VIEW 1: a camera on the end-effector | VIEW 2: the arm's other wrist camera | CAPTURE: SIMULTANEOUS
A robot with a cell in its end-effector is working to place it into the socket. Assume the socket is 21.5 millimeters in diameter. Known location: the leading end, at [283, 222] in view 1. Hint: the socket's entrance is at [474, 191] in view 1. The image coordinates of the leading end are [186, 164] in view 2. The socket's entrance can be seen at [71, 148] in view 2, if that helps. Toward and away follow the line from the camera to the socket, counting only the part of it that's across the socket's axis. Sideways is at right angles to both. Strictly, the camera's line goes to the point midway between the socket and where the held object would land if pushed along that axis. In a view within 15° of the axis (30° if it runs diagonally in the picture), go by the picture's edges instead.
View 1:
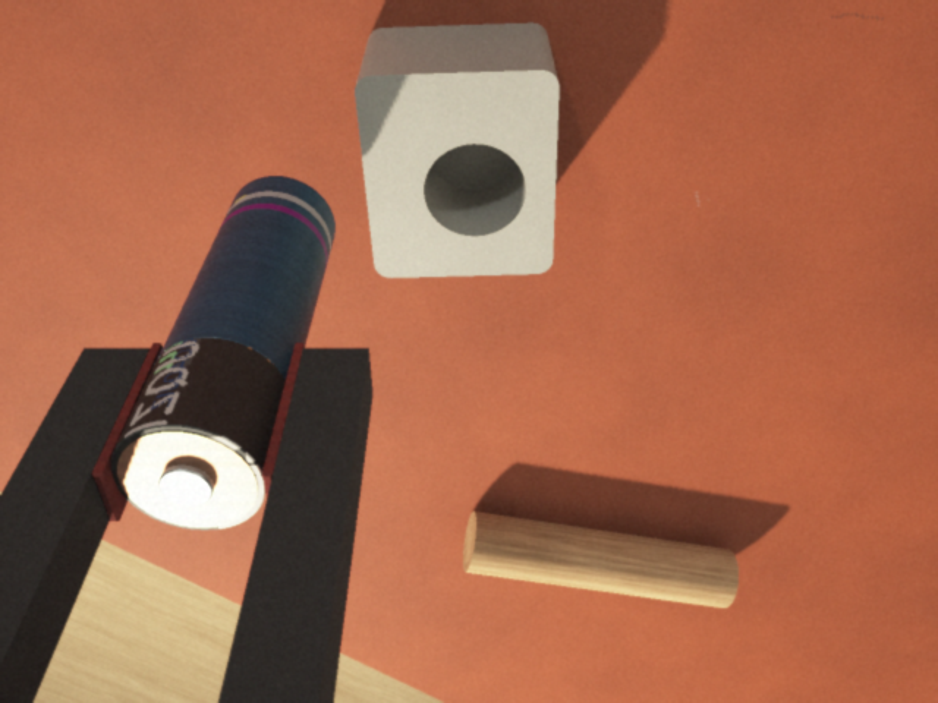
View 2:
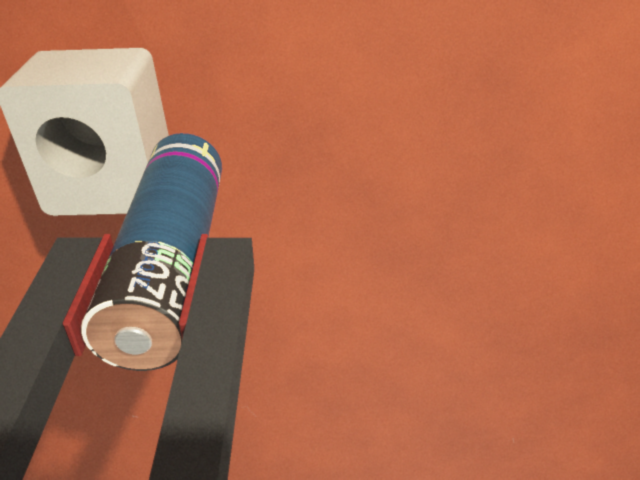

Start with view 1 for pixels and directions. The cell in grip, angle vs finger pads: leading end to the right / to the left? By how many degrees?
right, 1.3 degrees
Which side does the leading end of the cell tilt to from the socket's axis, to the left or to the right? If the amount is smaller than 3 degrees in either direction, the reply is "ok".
ok
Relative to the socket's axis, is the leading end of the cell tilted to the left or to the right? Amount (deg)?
right, 1.1 degrees
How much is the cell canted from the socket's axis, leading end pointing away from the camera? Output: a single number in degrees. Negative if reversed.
-0.9
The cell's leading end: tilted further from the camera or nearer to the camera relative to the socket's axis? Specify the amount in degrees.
nearer, 0.9 degrees
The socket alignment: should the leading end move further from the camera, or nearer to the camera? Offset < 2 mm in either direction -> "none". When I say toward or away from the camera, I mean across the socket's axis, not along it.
nearer
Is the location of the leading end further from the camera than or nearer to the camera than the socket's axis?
further
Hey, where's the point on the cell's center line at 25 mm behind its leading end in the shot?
[257, 293]
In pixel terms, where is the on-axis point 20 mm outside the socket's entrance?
[475, 240]
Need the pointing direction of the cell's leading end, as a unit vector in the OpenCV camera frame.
[0.02, -0.63, 0.78]
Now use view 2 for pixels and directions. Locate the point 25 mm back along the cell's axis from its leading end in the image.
[172, 212]
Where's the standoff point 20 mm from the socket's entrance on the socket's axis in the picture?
[48, 182]
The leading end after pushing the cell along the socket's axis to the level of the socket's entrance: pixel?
[193, 145]
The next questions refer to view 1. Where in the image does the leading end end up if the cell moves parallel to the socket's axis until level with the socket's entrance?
[292, 195]
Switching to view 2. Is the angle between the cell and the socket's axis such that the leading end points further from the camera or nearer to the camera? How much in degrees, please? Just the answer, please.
further, 1.2 degrees
